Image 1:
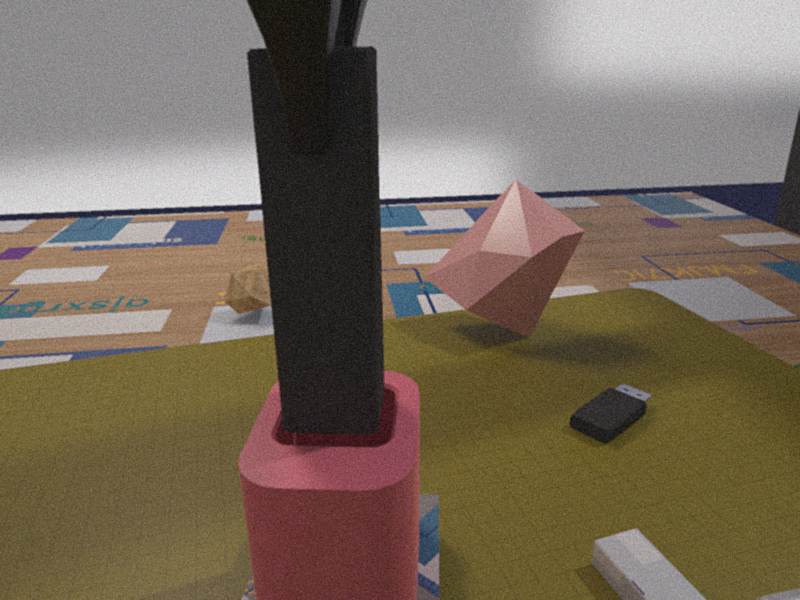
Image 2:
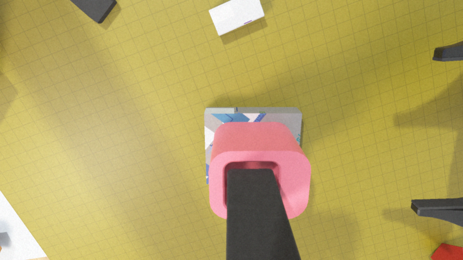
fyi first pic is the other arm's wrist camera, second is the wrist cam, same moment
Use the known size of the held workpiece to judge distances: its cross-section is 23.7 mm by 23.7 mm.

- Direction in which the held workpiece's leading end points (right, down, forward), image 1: [0.01, 0.93, 0.38]
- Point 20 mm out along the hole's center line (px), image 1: [334, 341]
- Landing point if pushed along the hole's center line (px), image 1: [336, 409]
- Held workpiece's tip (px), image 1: [336, 409]
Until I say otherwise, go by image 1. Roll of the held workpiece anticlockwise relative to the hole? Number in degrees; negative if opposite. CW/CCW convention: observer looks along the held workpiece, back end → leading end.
0
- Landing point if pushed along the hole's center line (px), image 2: [249, 188]
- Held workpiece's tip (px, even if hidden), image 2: [249, 188]
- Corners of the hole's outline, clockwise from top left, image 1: [295, 382], [397, 384], [389, 445], [270, 442]
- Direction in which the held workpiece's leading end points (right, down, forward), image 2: [-0.01, -0.32, 0.95]
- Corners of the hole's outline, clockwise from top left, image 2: [224, 162], [280, 162], [277, 210], [224, 210]
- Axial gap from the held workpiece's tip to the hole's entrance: 0.0002 m
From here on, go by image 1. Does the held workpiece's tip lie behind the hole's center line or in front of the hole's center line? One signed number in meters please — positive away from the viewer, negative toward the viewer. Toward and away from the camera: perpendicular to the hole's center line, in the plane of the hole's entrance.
0.0010
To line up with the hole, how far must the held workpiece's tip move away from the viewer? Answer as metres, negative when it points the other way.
-0.0010
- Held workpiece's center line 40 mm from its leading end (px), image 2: [256, 241]
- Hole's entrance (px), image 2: [251, 187]
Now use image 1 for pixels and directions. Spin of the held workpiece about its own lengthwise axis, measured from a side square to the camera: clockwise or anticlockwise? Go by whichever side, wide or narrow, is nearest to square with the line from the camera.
Clockwise
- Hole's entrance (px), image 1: [338, 411]
